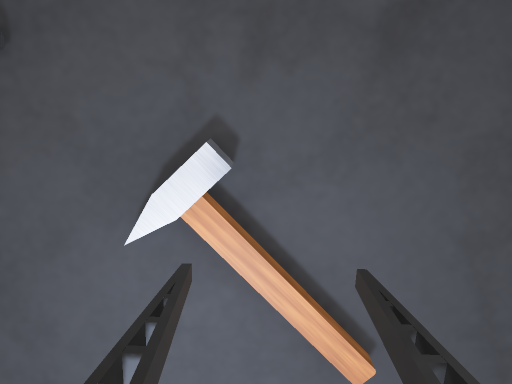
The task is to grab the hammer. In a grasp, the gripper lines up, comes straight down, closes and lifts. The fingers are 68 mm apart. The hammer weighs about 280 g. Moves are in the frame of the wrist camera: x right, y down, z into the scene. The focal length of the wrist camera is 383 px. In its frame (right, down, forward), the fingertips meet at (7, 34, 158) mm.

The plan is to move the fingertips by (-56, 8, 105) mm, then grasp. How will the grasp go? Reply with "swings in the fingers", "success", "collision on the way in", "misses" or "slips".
collision on the way in
